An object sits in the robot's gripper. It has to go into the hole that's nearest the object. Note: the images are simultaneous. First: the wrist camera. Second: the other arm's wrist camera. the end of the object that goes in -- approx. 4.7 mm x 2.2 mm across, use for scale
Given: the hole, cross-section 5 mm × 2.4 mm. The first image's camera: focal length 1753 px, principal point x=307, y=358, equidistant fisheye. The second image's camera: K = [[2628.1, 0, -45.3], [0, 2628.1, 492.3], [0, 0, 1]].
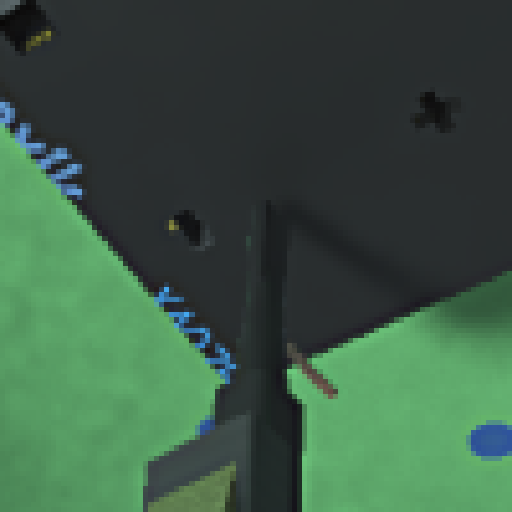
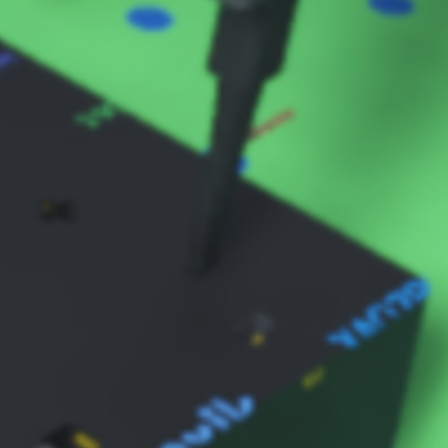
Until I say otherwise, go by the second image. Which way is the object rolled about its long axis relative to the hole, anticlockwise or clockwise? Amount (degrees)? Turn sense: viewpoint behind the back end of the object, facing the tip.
Can't tell exactly from this view: somewhere between 8 degrees clockwise and 20 degrees anticlockwise. A closer look or another angle would help.
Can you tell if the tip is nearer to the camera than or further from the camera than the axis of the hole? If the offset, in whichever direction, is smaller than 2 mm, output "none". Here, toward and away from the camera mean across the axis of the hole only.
Further
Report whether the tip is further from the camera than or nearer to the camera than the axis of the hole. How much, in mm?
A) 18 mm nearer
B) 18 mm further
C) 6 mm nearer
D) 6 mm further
D
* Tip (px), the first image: x=270, y=216
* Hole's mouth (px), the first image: x=192, y=229
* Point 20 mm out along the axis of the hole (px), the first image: x=181, y=355
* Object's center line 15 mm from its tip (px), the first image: x=264, y=315
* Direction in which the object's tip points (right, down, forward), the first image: [0.02, -0.71, 0.70]
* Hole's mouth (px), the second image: x=253, y=328
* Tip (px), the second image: x=200, y=269
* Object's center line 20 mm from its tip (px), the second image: x=232, y=121
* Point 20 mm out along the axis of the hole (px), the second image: x=278, y=180
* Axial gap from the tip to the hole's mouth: 2 mm
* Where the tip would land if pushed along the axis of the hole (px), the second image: x=197, y=287
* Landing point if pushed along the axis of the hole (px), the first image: x=270, y=201
